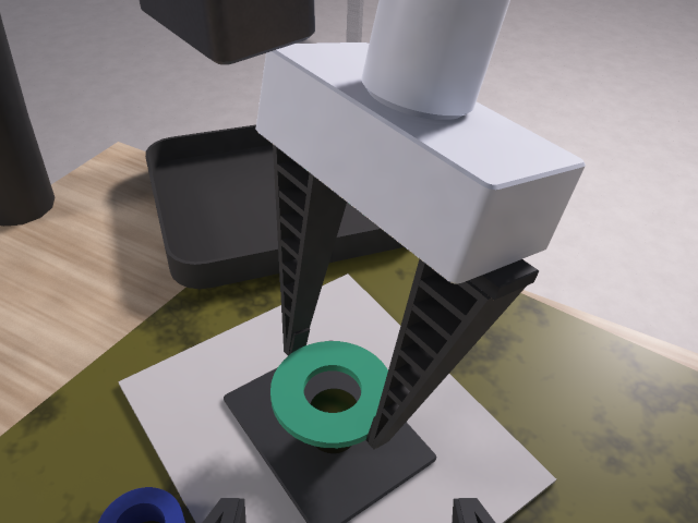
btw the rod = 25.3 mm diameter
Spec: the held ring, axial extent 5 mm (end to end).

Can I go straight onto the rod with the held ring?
Yes. It's lined up and straight, so guide it straight on.
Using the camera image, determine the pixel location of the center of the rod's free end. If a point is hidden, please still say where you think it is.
(334, 408)
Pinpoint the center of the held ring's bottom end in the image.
(332, 394)
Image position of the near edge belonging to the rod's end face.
(333, 430)
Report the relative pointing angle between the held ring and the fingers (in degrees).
13
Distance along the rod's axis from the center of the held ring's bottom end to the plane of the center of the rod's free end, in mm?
13.8 mm
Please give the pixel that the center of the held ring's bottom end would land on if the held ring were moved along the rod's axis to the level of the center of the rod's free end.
(331, 410)
